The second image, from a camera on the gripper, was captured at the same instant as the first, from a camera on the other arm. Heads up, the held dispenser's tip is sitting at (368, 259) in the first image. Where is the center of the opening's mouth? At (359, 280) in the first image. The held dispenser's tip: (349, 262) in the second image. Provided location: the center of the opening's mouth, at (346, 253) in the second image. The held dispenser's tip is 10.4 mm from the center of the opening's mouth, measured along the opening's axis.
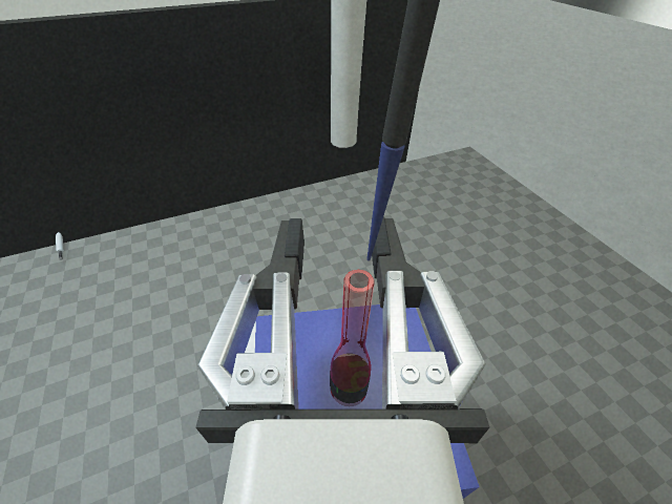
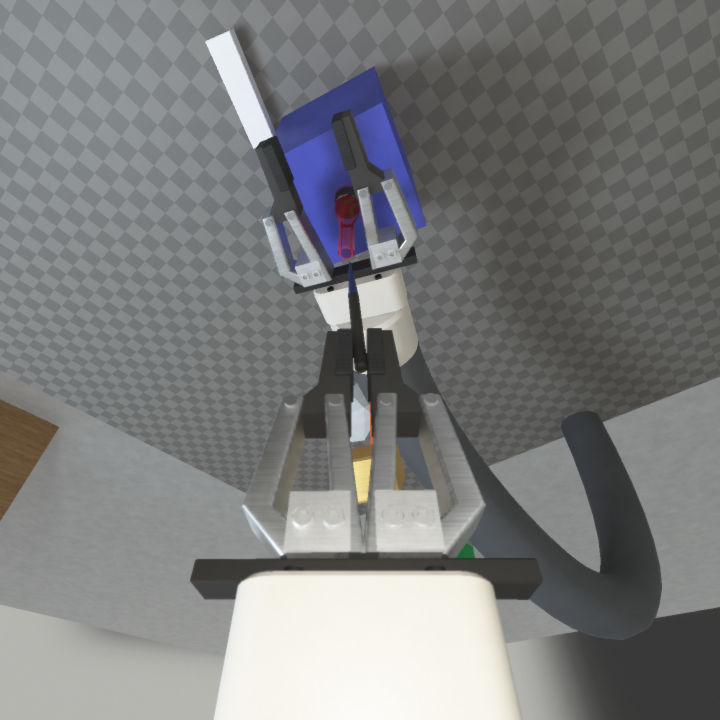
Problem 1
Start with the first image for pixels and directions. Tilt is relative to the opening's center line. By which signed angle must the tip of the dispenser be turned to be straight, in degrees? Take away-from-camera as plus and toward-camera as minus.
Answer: +4°

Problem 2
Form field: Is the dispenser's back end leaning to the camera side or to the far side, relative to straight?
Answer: The back end leans 4° to the far side.
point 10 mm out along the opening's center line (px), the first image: (361, 258)
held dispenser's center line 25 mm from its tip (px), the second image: (352, 284)
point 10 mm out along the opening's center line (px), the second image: (345, 262)
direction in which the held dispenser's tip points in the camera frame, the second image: [-0.04, -0.63, 0.77]
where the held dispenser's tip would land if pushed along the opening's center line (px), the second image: (349, 253)
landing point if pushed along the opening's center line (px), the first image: (365, 282)

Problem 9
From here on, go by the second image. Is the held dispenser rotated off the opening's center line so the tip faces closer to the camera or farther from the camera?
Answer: farther

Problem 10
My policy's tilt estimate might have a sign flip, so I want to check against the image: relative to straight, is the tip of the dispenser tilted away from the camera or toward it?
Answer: The tip is tilted away from the camera.
